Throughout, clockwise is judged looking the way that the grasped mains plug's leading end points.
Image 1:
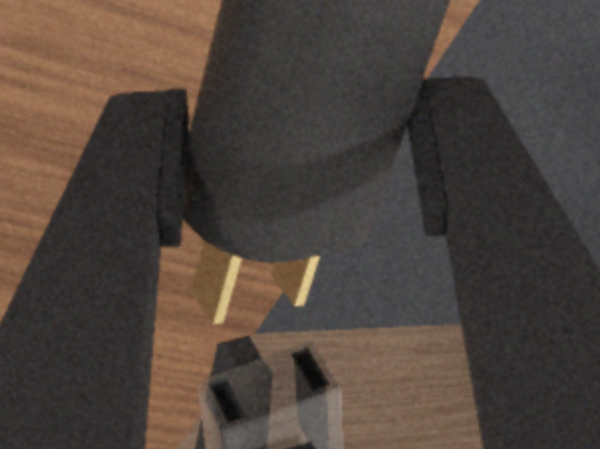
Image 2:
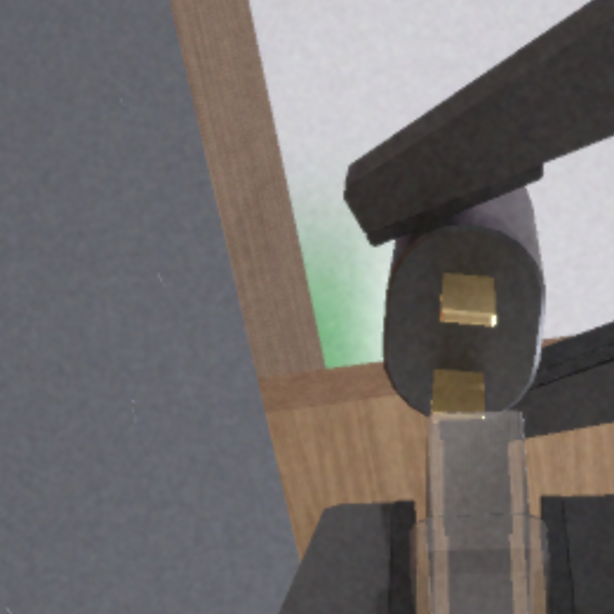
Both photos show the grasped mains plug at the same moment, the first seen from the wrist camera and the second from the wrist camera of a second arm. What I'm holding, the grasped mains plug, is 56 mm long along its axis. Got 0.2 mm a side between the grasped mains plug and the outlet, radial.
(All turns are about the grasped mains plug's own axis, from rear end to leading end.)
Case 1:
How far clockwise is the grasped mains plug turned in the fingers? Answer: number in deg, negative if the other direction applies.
-31
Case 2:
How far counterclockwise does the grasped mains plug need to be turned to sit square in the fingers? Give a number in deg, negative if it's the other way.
-31
